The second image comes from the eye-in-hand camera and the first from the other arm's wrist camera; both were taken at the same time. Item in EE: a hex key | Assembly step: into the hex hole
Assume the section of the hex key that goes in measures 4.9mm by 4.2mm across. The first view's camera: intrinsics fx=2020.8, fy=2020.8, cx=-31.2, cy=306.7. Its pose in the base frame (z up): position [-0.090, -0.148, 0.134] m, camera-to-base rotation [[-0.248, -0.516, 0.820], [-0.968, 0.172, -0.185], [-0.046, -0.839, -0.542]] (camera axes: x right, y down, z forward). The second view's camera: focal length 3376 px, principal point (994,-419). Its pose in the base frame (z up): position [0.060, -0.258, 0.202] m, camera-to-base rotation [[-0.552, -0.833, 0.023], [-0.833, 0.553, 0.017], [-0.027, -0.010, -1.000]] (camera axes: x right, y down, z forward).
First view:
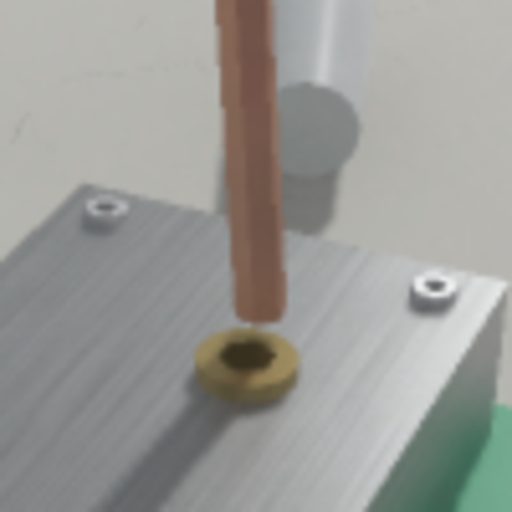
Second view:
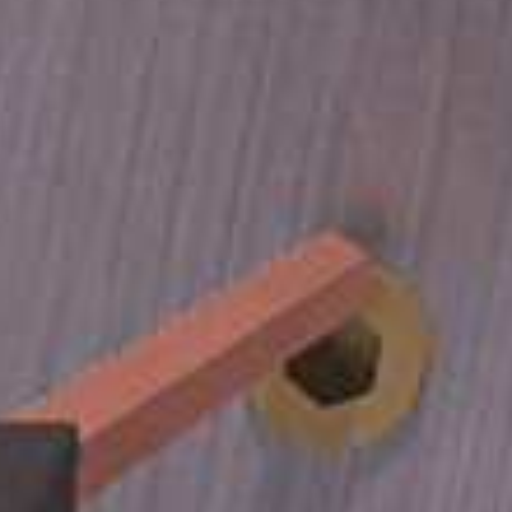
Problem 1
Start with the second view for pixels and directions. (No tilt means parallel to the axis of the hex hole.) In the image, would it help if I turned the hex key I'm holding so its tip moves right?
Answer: No
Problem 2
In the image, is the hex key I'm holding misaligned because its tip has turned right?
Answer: Yes
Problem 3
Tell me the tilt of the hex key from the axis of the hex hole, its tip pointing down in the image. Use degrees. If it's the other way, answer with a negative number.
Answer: 0.0
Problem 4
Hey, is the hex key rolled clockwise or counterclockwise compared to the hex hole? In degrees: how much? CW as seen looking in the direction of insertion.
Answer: 9.4° counterclockwise
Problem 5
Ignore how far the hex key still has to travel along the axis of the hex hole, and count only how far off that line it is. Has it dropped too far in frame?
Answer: No
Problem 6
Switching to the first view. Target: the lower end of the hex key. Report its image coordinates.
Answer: (261,314)
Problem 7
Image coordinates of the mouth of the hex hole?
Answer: (247,356)
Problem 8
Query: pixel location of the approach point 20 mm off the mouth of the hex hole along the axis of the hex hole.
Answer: (253,160)
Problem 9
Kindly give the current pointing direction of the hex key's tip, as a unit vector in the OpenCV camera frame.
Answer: [0.12, 0.85, 0.52]
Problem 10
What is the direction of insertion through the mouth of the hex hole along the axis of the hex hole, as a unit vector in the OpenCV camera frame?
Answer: [0.05, 0.84, 0.54]
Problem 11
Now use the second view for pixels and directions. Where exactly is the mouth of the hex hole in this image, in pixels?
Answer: (332,356)
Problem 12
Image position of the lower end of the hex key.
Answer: (330,276)
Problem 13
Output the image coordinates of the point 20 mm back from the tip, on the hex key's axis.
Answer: (192,364)
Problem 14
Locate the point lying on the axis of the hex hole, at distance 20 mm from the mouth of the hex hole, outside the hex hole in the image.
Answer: (232,455)
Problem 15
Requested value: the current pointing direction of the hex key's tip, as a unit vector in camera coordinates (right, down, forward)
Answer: [0.11, 0.01, 0.99]
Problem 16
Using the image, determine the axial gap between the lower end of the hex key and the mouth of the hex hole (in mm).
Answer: 1.8
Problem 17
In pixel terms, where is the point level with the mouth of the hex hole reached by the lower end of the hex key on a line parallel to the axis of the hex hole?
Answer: (338,269)
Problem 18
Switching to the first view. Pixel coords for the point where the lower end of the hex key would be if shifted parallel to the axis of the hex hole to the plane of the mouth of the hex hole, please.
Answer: (260,330)
